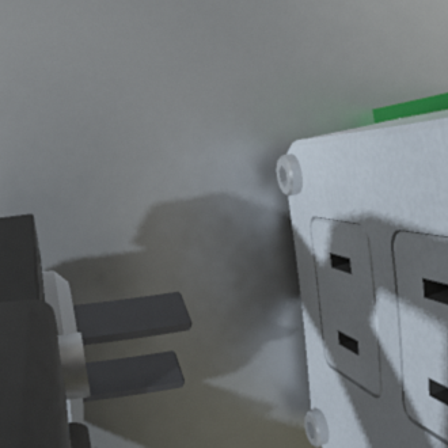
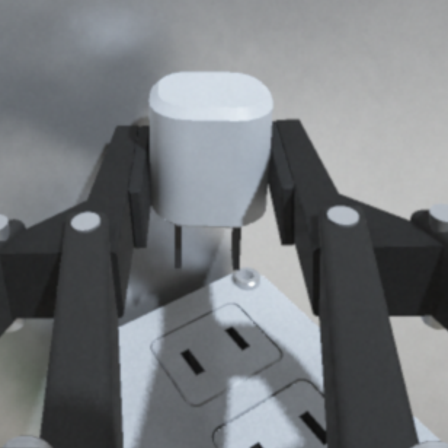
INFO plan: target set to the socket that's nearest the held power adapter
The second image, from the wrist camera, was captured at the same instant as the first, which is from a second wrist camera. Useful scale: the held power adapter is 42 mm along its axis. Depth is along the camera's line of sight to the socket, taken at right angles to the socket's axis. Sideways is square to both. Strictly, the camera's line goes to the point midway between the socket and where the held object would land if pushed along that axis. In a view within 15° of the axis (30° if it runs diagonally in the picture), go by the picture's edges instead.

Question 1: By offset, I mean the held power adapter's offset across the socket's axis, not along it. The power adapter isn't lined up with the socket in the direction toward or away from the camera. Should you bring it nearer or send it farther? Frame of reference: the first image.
Nearer
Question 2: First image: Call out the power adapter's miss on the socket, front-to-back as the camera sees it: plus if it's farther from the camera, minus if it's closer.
+1.2 mm
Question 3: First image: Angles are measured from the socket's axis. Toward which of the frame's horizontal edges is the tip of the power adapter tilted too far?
Toward the bottom edge
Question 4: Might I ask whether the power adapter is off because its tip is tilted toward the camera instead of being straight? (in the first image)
No
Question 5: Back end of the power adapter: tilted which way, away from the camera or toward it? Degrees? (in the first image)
Toward the camera, 3.9°
